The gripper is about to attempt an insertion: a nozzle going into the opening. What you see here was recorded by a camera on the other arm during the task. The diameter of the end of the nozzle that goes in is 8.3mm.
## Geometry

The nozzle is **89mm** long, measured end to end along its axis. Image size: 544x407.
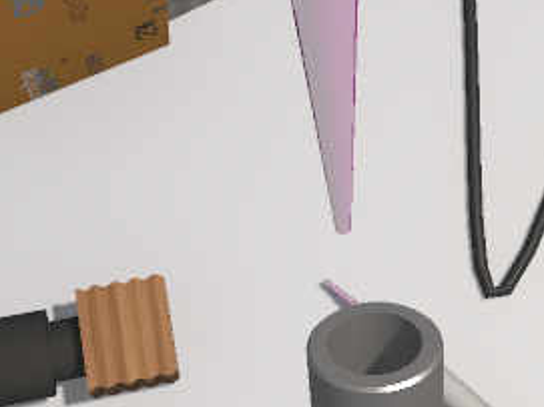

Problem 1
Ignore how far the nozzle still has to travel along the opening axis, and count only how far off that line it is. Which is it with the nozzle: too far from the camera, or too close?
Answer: Too far from the camera, 7 mm.

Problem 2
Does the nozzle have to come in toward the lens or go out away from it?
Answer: in

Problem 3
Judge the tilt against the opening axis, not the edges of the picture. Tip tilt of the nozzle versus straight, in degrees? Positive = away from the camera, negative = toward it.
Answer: +12°

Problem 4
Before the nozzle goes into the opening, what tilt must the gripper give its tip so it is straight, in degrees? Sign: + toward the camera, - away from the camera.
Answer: +12°

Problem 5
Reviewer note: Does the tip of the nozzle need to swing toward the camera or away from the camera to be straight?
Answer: The tip needs to swing 12° toward the camera.

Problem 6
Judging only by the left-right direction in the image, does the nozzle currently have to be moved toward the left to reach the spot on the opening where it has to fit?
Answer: No

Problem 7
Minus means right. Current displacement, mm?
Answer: 3 mm
